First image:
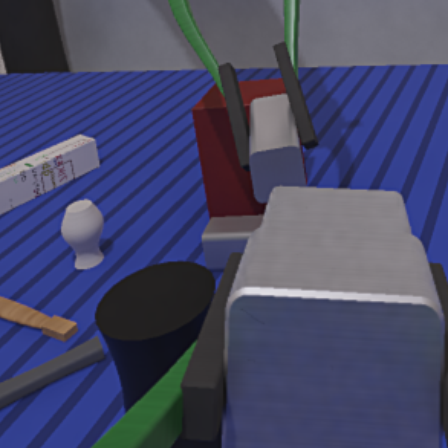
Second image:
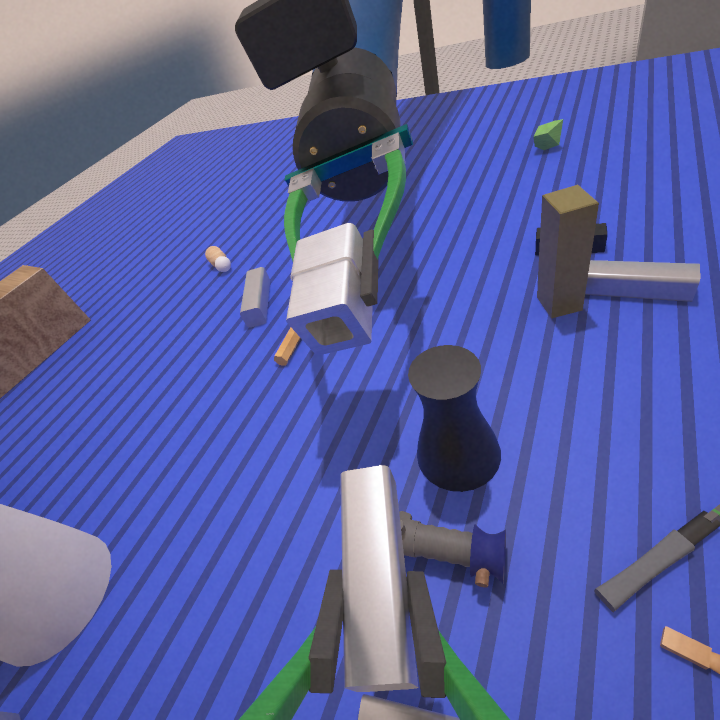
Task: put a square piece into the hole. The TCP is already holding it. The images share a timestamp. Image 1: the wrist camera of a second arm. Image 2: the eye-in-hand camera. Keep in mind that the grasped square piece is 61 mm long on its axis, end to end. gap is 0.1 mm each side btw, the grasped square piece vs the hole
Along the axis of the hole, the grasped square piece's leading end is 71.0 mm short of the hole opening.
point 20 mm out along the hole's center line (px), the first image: (335, 222)
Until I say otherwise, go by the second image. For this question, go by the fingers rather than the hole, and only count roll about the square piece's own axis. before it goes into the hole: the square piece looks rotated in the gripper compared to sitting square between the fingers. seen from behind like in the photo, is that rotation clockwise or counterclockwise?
counterclockwise
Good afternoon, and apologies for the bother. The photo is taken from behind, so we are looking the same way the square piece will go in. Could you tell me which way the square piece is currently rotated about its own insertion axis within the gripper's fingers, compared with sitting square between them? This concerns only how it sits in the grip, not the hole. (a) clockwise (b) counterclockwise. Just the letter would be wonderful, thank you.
b
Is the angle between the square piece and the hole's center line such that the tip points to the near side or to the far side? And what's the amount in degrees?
far side, 8.0°
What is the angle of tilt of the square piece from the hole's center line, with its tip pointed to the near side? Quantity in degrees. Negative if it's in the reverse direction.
-8.0
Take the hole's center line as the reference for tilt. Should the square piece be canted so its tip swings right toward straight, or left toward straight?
Right
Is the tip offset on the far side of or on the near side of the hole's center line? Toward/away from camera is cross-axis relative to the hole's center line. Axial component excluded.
near side
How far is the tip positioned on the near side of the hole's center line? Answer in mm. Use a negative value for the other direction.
5.1
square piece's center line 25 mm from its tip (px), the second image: (373, 550)
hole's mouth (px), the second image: (329, 331)
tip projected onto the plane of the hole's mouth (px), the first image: (248, 271)
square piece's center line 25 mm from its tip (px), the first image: (275, 147)
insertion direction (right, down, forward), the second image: [0.05, -0.83, 0.55]
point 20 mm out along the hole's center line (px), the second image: (326, 367)
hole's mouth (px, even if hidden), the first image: (335, 256)
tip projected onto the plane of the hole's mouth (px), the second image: (373, 327)
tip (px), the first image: (278, 174)
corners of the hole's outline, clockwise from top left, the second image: (302, 324), (338, 314), (355, 338), (321, 346)
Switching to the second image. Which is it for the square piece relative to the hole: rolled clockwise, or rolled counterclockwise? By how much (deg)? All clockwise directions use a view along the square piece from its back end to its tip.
clockwise, 10.1°
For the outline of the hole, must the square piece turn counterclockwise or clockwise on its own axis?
counterclockwise
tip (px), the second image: (368, 479)
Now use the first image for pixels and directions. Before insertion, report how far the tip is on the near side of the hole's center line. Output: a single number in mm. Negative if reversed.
-7.4
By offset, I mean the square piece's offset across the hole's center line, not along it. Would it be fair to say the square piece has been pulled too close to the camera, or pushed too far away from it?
pushed
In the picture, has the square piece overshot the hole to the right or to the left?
It has overshot to the left.
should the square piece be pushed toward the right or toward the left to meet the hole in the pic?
toward the right
